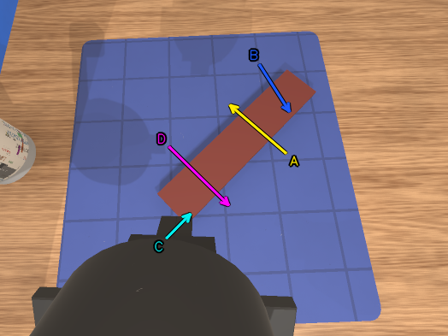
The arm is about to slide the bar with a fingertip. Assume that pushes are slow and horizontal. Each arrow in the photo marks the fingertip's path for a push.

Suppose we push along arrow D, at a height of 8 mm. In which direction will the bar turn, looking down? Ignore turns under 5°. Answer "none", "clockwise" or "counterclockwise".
counterclockwise
